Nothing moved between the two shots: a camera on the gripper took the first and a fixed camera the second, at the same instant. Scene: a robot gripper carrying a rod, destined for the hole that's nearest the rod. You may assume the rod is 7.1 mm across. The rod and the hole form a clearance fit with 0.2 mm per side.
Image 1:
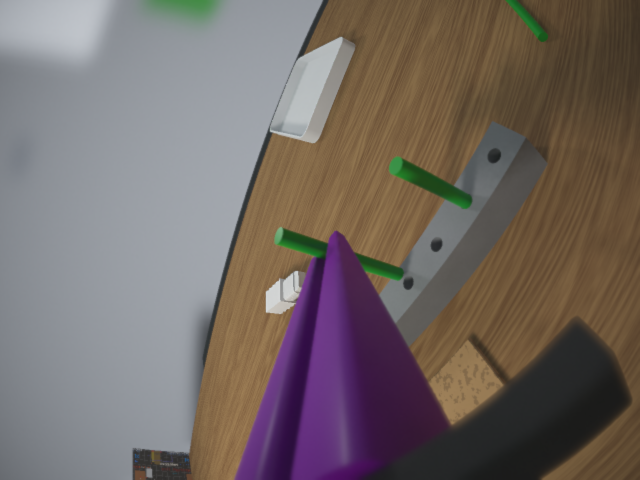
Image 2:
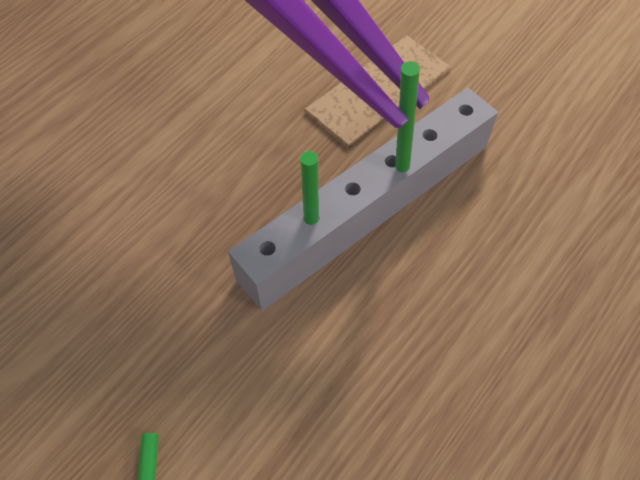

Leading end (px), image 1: (398, 274)
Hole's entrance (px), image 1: (408, 282)
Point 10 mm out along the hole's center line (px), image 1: (394, 280)
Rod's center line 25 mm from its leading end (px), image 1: (363, 263)
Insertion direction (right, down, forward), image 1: [0.86, 0.20, 0.47]
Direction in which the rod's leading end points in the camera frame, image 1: [0.82, 0.28, 0.50]
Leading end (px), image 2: (402, 166)
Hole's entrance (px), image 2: (392, 161)
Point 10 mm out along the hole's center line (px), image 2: (394, 148)
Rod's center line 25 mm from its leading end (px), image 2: (405, 136)
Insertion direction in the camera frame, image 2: [0.01, 0.49, 0.87]
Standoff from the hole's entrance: 2.7 mm
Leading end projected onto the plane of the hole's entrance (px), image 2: (402, 169)
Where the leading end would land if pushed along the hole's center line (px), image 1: (402, 274)
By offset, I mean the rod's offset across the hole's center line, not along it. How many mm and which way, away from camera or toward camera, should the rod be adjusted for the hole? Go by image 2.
4.0 mm away from the camera.
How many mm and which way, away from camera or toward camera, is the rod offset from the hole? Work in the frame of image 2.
4.0 mm toward the camera.
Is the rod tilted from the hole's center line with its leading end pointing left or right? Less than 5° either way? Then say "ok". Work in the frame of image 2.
ok
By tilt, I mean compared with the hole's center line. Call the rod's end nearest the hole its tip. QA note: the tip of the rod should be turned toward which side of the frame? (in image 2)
Left
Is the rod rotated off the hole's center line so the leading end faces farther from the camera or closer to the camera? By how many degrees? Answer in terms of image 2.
4° farther
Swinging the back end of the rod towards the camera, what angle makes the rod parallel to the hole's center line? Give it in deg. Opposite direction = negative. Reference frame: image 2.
-4
